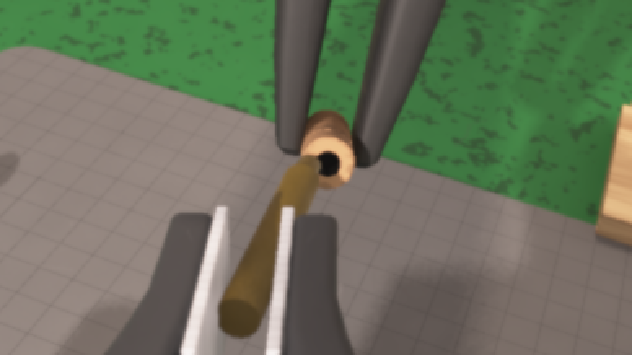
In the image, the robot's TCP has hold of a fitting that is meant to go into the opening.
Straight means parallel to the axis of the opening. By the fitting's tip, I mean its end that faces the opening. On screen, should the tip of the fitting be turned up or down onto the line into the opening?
down

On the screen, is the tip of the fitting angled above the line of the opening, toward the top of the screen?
Yes

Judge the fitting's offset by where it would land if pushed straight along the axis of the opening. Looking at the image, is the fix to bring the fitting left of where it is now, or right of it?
The fix is to bring it right.

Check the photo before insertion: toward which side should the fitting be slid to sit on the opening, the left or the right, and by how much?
The right, 3.0 mm

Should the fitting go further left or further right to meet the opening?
right

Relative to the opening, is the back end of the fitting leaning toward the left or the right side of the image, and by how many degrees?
Toward the left side, 11 degrees
